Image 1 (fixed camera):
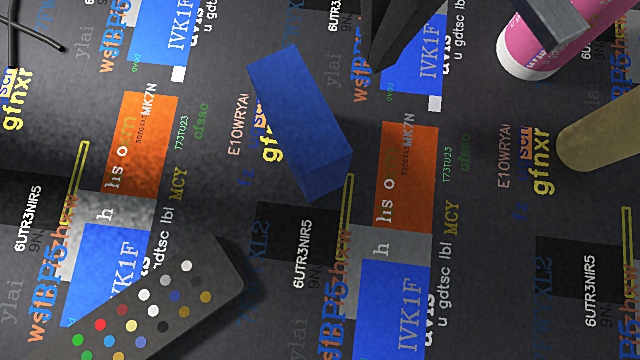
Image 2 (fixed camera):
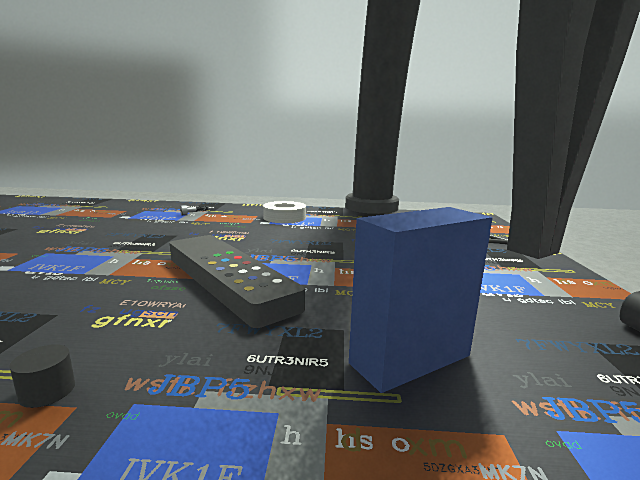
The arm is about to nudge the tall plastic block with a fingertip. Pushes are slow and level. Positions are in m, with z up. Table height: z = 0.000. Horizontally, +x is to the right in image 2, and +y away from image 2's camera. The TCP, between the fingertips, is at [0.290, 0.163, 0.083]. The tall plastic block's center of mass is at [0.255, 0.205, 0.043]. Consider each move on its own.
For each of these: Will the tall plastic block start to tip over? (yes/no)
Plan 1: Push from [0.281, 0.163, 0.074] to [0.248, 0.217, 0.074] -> yes
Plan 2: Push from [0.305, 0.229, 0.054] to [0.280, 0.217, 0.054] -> no
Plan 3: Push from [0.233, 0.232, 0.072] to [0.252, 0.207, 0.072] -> yes
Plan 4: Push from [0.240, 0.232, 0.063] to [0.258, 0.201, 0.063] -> yes
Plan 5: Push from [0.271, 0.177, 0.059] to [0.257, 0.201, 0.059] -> yes
